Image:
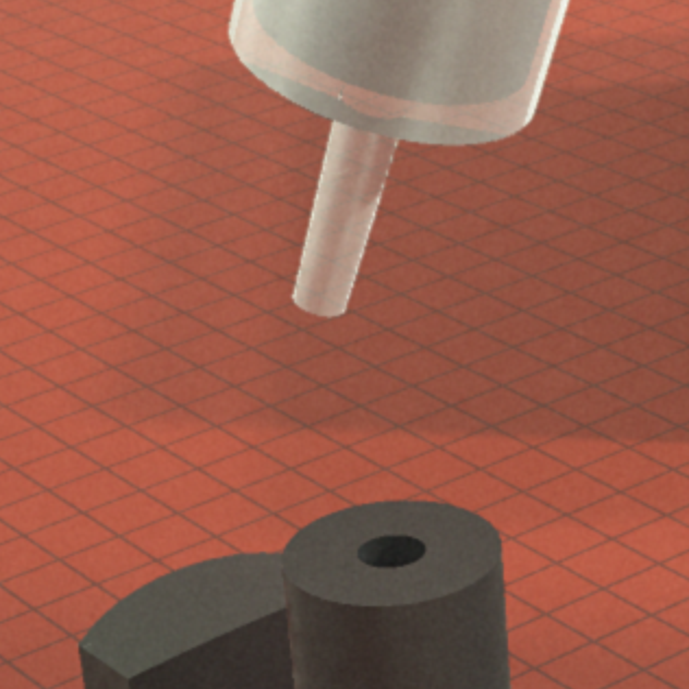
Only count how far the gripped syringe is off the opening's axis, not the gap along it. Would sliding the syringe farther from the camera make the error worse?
No

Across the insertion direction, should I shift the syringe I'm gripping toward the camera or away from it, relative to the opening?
I should shift it away from the camera.

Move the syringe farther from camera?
Yes

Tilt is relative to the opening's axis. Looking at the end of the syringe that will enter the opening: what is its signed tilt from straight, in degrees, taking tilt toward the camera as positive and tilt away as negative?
-7°

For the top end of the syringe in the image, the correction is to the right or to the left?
left

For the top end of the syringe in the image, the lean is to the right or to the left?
right

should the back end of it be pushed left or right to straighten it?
left

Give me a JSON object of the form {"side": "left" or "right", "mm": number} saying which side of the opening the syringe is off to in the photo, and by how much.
{"side": "left", "mm": 4.0}
